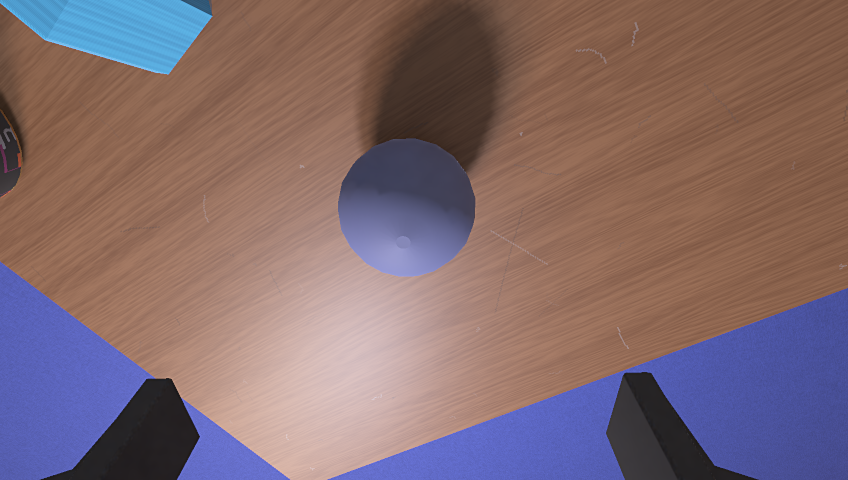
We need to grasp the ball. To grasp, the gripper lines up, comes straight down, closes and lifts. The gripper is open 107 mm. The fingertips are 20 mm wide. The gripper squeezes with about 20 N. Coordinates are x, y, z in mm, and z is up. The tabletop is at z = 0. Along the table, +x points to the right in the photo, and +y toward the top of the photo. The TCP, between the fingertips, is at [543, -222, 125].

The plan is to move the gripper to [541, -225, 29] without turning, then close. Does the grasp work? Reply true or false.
true

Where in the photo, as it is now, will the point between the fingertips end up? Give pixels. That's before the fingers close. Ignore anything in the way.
[406, 233]

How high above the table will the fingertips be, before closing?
29 mm

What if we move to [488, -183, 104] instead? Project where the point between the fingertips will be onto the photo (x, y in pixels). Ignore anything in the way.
[176, 227]

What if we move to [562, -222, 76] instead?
[460, 289]
